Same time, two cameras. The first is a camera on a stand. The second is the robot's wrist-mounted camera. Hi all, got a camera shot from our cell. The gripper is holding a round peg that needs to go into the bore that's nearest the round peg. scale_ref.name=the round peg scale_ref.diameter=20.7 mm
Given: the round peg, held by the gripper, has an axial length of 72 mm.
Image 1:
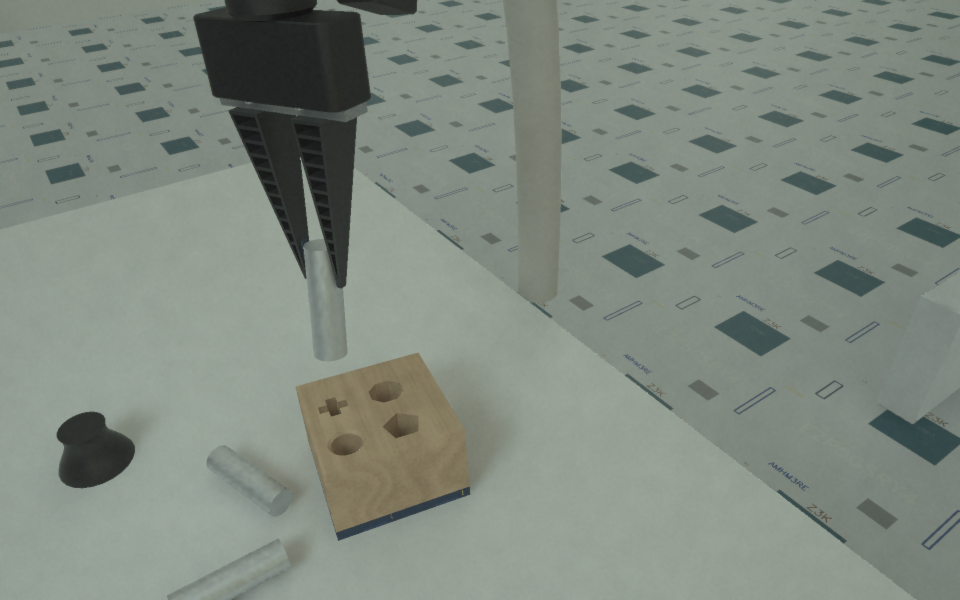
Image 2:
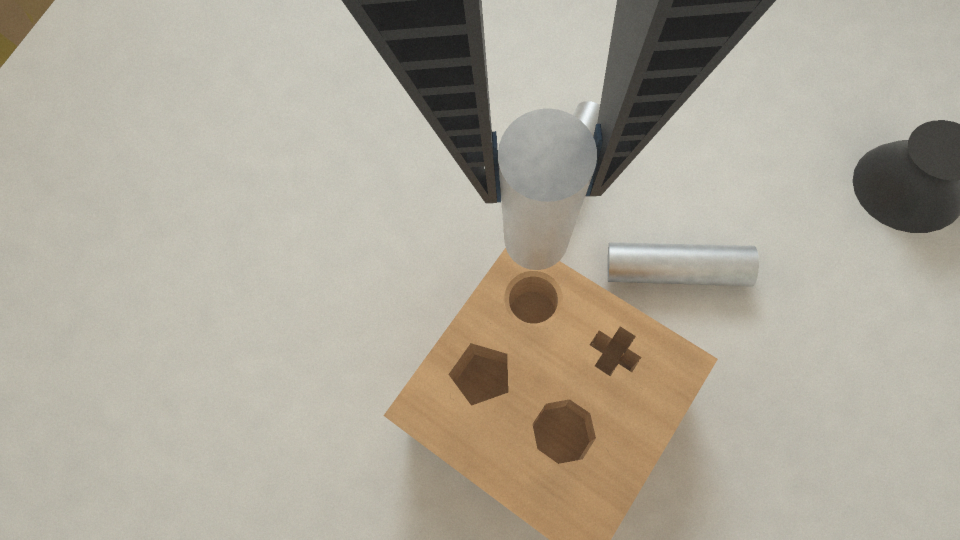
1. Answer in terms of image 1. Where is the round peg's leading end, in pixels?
(330, 353)
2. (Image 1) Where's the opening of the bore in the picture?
(346, 442)
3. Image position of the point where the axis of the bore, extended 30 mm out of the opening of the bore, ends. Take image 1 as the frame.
(339, 407)
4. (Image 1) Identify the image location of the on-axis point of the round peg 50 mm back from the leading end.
(324, 279)
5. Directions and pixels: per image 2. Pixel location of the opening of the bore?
(533, 298)
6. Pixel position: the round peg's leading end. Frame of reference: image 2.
(536, 238)
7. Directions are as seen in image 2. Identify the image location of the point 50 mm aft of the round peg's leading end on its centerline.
(542, 188)
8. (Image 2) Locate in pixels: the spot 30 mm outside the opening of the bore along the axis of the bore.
(535, 276)
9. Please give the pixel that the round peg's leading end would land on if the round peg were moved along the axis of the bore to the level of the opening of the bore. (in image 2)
(532, 301)
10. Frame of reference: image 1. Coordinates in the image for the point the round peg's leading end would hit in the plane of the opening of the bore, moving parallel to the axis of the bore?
(348, 441)
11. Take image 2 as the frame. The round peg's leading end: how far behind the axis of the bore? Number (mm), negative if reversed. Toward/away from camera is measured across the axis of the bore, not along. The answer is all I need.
-1
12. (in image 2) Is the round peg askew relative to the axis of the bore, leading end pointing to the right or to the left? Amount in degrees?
left, 0.9°
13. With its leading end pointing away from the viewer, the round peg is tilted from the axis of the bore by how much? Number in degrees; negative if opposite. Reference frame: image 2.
7.6
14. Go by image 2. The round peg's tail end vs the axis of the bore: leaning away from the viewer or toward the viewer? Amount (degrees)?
toward, 7.6°
